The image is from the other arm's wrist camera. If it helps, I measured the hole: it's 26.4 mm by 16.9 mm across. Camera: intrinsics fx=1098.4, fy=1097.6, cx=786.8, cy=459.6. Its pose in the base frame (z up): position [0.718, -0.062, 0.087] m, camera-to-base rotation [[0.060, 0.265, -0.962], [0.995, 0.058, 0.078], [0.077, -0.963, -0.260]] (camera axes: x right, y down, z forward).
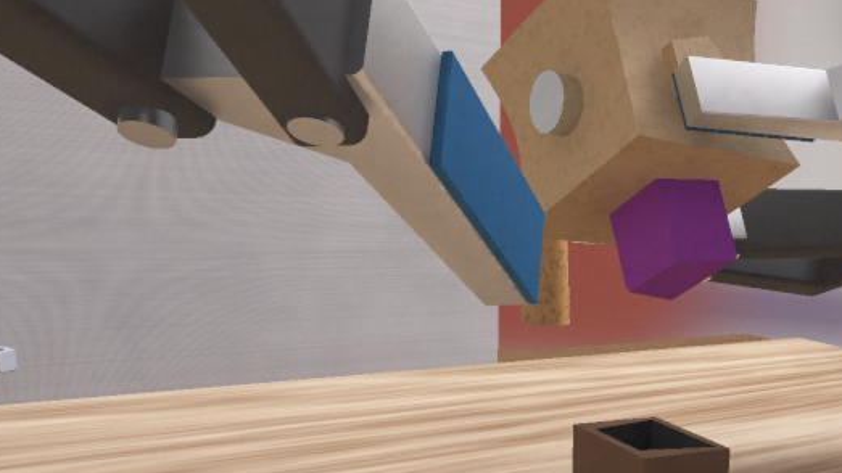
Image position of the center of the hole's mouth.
[650, 435]
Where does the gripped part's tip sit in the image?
[678, 279]
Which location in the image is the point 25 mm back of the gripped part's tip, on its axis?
[653, 176]
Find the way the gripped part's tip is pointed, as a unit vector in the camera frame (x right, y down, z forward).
[0.24, 0.96, -0.15]
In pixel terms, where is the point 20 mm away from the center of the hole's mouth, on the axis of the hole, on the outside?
[654, 345]
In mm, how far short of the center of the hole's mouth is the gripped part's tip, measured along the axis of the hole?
33 mm
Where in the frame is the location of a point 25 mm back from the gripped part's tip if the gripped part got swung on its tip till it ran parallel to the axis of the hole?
[683, 163]
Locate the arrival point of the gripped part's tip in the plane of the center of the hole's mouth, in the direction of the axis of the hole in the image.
[670, 423]
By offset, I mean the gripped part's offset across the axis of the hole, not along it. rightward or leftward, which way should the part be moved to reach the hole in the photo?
leftward
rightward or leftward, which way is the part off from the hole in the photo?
rightward
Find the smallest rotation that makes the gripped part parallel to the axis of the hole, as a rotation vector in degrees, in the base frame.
[-17, 25, 0]
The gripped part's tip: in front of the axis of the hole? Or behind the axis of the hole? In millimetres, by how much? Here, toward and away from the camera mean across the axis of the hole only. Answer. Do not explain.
13 mm behind
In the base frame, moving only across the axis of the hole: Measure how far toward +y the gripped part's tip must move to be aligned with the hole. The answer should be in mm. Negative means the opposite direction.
-4
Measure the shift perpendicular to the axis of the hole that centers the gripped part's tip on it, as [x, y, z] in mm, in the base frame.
[12.8, -4.0, 0.0]
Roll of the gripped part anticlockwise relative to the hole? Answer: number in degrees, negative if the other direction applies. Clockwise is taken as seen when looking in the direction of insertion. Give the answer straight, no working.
8
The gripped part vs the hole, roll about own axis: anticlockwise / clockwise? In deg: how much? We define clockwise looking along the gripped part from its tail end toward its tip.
8 deg anticlockwise
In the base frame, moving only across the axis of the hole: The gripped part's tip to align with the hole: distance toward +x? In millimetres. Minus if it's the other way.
13
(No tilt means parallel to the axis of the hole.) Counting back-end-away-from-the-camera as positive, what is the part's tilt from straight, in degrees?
26 degrees
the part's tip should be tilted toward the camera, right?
no
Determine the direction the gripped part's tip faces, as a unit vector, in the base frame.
[0.42, 0.28, -0.86]
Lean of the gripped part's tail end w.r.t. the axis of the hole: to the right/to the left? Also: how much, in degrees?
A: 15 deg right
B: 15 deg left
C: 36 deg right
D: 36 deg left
B
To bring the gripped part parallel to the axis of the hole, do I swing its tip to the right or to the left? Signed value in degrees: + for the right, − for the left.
-15
